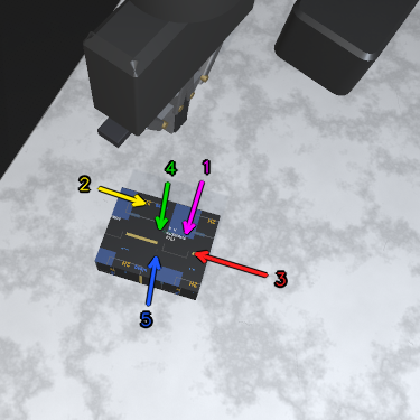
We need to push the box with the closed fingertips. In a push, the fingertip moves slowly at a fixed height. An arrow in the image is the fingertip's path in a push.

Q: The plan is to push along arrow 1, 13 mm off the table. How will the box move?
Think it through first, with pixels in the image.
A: The push goes from [202, 182] to [186, 232].
In the image, it goes mostly down.
The center of mass is at [158, 243].
The push's line passes right of the center of mass.
Pushing down, right of the center of mass, turns it clockwise.
Answer: It slides, and turns clockwise by about 25° (seen from above).
